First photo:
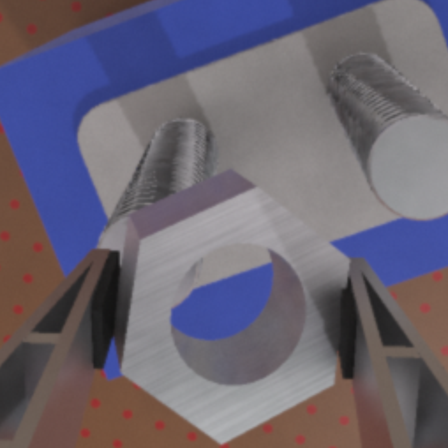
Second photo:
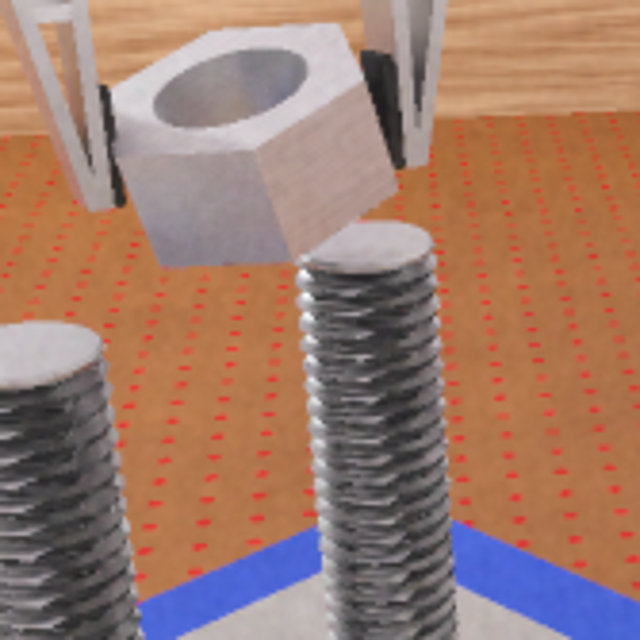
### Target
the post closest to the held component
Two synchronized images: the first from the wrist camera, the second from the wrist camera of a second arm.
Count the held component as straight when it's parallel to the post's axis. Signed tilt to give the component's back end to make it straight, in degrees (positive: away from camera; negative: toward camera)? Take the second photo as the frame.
+12°

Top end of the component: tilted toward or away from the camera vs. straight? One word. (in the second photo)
toward

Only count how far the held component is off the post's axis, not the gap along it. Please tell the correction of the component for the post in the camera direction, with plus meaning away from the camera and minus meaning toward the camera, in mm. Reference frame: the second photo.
+7 mm

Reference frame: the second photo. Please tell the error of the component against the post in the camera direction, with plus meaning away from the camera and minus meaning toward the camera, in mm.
-7 mm

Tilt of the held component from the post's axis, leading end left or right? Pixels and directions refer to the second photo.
Right

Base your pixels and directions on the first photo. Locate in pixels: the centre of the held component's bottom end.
[214, 278]

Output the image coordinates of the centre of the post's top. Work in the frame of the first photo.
[146, 264]

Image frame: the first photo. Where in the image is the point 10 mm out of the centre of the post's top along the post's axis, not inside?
[139, 286]

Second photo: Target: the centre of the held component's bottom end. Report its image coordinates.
[271, 196]

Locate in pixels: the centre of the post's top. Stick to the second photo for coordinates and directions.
[364, 241]

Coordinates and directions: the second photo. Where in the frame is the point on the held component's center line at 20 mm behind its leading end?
[231, 89]

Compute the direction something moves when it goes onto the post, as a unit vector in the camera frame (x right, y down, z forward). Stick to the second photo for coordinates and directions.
[-0.02, 0.93, 0.37]

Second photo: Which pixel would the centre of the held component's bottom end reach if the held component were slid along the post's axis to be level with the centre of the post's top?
[277, 260]

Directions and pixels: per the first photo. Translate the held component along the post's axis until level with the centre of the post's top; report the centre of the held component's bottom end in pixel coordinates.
[217, 255]
